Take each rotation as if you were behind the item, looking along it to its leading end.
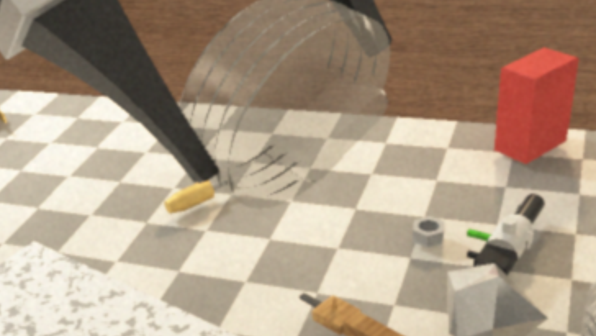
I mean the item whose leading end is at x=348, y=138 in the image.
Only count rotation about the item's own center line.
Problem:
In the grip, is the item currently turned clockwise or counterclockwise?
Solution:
Clockwise

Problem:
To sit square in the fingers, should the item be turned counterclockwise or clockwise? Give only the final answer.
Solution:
Counterclockwise
